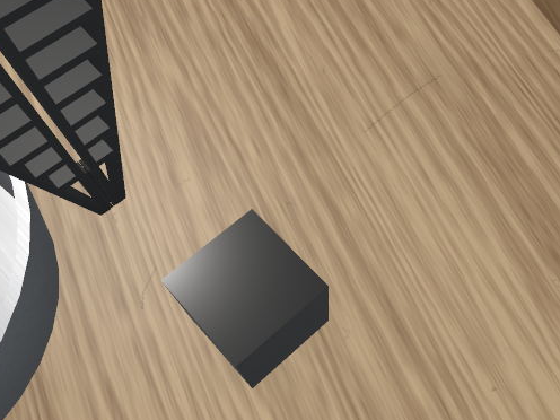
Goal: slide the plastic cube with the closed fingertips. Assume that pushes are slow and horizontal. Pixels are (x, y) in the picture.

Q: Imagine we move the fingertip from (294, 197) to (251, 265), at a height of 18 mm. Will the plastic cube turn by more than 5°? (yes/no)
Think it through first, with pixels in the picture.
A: In the picture, it goes mostly down.
The center of mass is at (252, 302).
The push's line passes left of the center of mass.
Pushing down, left of the center of mass, turns it counterclockwise.
Answer: yes
